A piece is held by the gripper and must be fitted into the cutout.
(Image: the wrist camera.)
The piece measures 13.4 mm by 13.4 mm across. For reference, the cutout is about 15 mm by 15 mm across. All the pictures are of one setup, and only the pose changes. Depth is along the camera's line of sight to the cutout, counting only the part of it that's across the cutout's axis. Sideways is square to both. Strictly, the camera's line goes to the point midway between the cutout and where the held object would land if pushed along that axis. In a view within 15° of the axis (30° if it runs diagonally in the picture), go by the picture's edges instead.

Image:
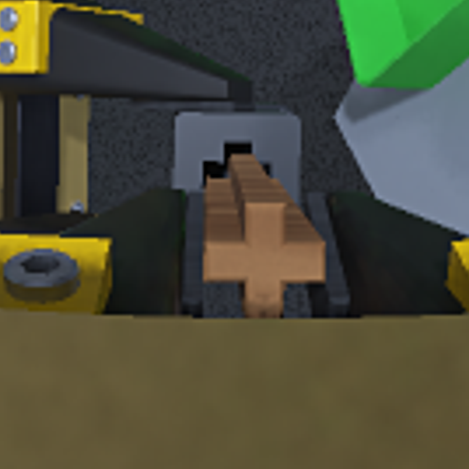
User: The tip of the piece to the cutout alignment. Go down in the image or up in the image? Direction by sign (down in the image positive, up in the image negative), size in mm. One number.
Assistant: 0.0

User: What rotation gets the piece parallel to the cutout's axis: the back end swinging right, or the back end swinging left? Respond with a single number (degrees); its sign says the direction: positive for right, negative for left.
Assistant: 0

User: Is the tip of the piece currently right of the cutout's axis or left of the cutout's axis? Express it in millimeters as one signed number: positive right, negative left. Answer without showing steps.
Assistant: 0.0

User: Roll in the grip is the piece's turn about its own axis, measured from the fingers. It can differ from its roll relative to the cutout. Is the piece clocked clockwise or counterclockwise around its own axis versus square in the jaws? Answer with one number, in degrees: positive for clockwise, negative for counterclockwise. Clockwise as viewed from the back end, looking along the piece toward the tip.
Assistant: 0

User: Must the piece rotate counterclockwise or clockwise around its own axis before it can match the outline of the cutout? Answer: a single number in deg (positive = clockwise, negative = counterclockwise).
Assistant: 0
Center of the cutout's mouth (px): [236, 176]

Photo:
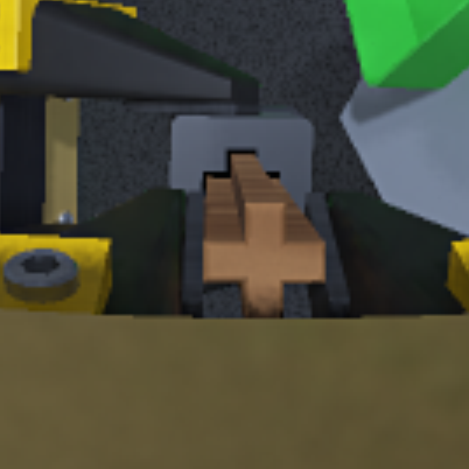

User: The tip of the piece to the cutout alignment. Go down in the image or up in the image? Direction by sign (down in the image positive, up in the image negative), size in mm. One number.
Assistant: 0.0

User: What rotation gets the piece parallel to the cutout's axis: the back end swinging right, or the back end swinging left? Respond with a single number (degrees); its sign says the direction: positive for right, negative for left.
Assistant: 0

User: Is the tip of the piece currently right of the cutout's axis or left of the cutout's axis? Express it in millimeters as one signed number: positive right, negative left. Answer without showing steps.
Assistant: 0.0

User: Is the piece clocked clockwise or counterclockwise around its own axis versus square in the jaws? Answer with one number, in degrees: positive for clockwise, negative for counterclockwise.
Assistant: 0

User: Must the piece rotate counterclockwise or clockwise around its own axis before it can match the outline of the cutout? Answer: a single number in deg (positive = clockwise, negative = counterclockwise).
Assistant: 0
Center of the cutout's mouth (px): [241, 187]

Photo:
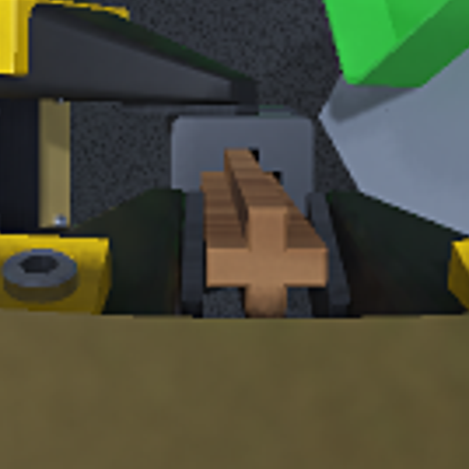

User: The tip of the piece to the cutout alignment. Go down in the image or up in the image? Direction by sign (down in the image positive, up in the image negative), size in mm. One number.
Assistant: 1.2

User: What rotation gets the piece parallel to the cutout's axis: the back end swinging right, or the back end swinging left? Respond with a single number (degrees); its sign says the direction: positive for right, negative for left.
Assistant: 1

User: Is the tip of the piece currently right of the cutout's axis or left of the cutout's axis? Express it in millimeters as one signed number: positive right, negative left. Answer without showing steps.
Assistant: -1.7

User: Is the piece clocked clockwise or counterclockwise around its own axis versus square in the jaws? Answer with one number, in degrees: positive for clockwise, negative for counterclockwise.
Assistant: 0

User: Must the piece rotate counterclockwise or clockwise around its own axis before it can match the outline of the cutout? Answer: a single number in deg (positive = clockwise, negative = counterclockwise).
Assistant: -1
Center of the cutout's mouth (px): [243, 187]

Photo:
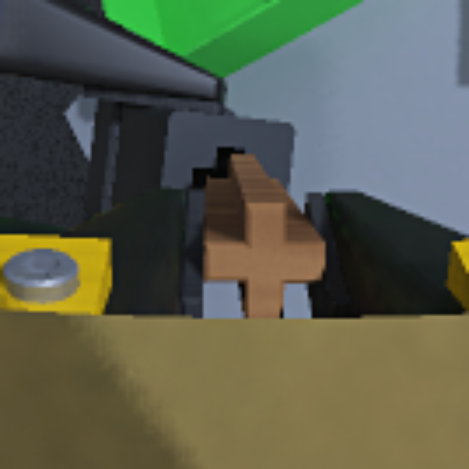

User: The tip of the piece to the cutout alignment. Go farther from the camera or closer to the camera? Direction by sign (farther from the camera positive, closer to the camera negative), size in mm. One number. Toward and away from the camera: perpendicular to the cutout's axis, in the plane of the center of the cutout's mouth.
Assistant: 0.0

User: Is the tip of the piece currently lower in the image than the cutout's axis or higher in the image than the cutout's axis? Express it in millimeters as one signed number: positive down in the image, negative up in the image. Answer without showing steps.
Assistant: 0.0

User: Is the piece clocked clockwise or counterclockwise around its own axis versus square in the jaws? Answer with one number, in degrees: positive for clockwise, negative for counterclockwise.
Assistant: 0

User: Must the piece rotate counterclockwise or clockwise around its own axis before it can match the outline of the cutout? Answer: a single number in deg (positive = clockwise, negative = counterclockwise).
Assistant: 6
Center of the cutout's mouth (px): [227, 185]

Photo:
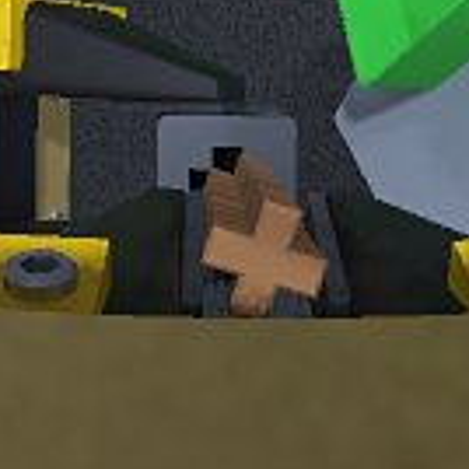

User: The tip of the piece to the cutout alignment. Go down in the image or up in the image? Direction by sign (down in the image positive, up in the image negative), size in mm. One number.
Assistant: -0.1

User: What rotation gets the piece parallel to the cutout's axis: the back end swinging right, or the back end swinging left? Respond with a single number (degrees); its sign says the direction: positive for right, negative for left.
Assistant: 0

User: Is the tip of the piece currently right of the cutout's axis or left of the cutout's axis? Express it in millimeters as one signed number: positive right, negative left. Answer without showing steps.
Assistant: 2.6

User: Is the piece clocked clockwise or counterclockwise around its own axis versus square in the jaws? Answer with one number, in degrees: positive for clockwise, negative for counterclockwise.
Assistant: 17

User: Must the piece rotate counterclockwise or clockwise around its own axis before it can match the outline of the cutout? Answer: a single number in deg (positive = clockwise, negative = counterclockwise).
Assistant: -17
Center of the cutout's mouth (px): [226, 184]

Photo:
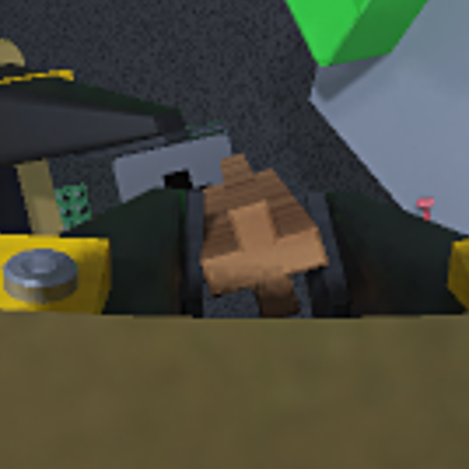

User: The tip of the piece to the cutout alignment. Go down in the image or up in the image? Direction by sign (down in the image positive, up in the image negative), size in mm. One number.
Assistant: 7.5

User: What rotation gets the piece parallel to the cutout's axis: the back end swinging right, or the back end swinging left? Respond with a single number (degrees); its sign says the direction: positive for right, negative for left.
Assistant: 0

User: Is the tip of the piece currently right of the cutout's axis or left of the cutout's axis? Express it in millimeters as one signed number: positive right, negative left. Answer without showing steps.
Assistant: 12.0

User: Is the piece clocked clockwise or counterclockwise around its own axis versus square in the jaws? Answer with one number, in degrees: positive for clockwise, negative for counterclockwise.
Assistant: -18

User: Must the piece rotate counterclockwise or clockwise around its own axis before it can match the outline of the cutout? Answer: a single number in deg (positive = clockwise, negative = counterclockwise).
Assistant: 3
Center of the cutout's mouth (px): [183, 203]

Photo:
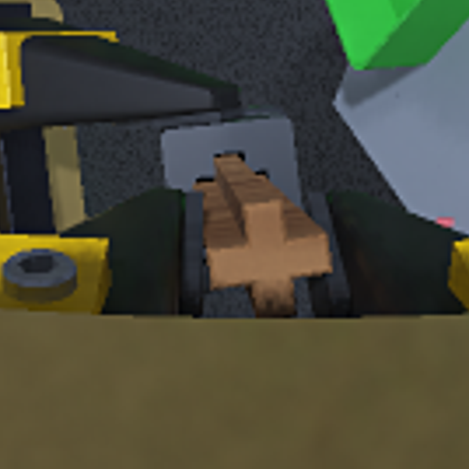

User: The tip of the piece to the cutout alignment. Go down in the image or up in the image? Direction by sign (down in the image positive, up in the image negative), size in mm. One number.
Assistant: 1.4

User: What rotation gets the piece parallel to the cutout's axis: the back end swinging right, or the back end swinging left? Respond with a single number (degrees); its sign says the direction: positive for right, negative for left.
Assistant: -2

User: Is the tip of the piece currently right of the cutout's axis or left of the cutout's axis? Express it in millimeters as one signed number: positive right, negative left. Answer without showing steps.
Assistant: -1.2

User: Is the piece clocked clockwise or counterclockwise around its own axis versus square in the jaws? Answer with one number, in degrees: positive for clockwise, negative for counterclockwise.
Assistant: -8

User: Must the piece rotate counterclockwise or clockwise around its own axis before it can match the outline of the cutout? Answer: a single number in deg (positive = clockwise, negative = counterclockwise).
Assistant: 1
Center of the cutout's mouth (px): [233, 188]

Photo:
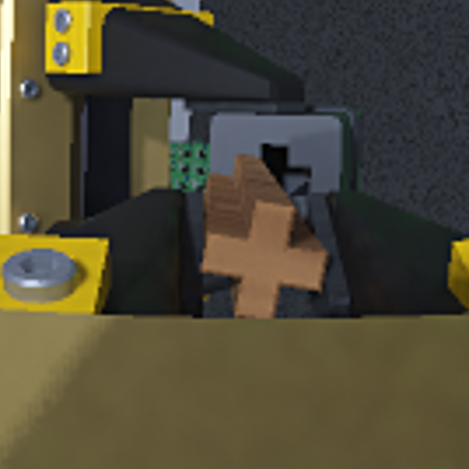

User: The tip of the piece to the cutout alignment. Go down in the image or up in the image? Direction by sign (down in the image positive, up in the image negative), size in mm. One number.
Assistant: 0.0

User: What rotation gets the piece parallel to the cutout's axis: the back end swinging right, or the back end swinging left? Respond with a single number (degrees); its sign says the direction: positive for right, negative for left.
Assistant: -13

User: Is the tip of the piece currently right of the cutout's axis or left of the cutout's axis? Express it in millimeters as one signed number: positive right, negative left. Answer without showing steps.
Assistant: -3.4

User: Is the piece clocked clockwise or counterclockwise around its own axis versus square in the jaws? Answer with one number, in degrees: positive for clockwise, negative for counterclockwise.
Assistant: 9

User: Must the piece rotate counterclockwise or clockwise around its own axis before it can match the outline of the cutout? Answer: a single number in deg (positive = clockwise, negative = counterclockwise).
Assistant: -9
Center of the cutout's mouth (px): [274, 180]
